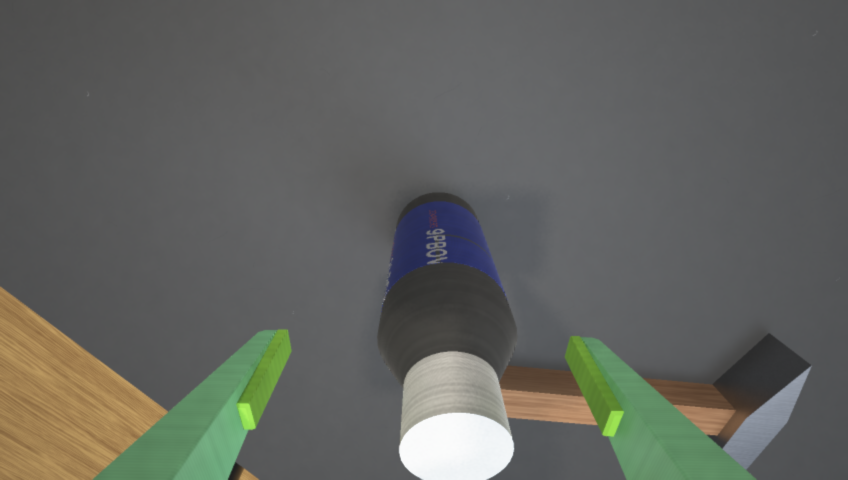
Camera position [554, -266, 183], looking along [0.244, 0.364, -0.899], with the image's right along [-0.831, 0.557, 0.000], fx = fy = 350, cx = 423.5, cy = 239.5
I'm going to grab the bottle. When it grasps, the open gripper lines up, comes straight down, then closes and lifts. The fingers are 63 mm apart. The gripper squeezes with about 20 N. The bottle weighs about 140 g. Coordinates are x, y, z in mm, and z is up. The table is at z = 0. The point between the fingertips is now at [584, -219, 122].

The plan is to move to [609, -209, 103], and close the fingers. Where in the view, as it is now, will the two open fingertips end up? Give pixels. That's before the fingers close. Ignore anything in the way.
[273, 351] and [480, 355]

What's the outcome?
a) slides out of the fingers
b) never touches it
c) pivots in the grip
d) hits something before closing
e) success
d

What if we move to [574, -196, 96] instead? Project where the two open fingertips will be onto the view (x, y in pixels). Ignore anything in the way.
[393, 314] and [595, 319]

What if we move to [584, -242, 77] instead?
[287, 194] and [486, 200]

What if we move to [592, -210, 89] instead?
[325, 296] and [518, 301]
